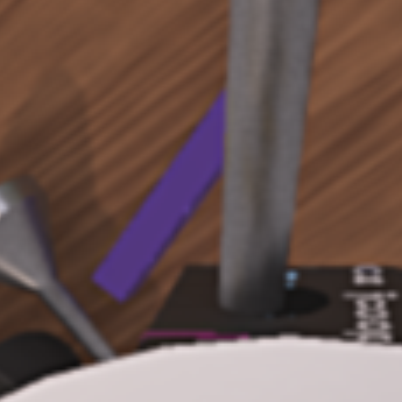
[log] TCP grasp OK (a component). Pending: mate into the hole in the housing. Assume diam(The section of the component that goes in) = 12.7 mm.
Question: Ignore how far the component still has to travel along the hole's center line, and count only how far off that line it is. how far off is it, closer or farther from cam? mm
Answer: closer, 3 mm
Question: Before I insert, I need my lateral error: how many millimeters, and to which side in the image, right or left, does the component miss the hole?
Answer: 5 mm, left
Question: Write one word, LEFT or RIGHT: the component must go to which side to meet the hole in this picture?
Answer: RIGHT
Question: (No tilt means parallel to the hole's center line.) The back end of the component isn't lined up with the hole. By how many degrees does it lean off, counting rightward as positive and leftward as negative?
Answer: +5.7°
